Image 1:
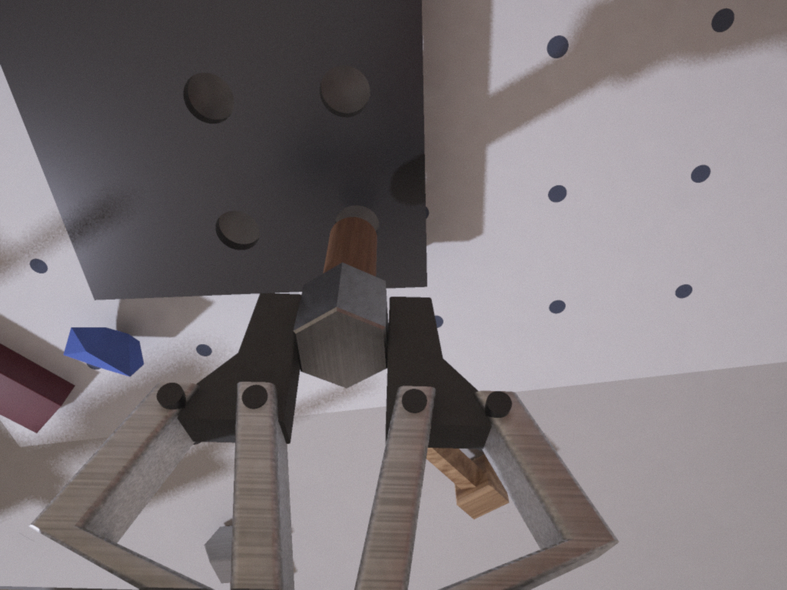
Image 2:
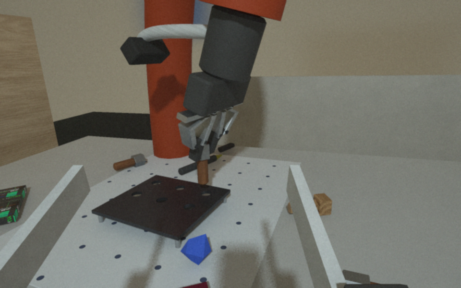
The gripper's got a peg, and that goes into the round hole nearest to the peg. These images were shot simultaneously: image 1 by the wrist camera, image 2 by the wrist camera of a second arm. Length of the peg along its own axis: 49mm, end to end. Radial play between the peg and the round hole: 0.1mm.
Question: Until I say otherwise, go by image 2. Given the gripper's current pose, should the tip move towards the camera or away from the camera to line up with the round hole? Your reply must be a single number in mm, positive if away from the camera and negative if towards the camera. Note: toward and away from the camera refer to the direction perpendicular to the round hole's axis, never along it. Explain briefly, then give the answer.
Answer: Image 2: tip at [203, 183], round hole at [206, 193]
Image 1: tip at [353, 235], round hole at [357, 225]
Let g be the gap along the axis, d the offset away from image 2's camera, and s the offset to the right in image 2
s ≈ -2.6 mm
In image 2 it looks 11.5 mm out along the axis: 0.89 g + 0.45 d = 11.5
In image 1 it looks 2.7 mm out along the axis: 0.45 g - 0.62 d + 0.64 s = 2.7
Solving: g = 12.1 mm, d = 1.7 mm
Final answer: -1.7
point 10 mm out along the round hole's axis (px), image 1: [355, 242]
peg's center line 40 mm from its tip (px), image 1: [344, 324]
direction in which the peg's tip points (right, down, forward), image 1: [-0.01, -0.55, 0.83]
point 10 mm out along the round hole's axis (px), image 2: [205, 185]
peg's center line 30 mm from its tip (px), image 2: [202, 158]
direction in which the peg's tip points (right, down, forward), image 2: [0.02, 0.96, 0.28]
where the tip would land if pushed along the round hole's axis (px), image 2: [203, 192]
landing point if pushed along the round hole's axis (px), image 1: [356, 215]

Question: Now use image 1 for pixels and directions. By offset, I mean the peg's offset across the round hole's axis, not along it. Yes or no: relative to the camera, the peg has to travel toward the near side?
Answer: No

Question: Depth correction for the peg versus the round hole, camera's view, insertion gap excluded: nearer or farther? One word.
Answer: farther
